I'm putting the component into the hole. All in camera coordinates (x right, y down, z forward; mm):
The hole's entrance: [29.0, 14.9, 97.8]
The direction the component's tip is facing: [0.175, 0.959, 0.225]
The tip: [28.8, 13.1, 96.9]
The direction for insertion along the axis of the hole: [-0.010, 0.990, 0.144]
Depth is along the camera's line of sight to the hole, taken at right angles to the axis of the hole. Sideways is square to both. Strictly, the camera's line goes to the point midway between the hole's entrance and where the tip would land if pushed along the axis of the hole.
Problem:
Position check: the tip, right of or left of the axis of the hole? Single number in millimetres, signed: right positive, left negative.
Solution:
-0.1

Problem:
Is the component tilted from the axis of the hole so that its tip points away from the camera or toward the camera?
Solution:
Away

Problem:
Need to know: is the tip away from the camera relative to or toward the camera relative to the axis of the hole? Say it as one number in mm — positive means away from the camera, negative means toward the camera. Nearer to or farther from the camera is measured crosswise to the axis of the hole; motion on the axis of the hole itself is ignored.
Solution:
-0.6

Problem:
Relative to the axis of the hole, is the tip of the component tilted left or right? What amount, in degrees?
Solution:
Right, 9°
